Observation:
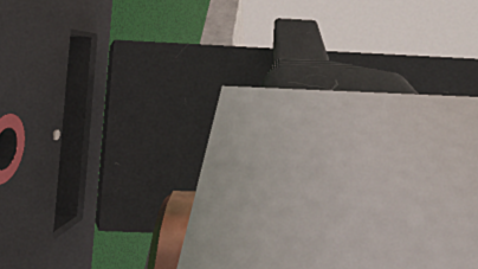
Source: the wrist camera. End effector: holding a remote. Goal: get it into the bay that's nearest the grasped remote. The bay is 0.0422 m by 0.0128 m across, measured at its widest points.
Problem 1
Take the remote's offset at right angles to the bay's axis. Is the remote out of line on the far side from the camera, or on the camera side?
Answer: On the far side from the camera, 3 mm.
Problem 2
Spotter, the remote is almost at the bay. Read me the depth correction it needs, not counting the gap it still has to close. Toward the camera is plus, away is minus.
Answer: +3 mm
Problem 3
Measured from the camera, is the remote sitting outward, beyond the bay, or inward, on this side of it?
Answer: Outward
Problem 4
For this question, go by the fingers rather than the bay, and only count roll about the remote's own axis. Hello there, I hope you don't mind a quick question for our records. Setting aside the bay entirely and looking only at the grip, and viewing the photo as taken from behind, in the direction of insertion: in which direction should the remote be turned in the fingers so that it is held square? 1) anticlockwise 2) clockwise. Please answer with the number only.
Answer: 1
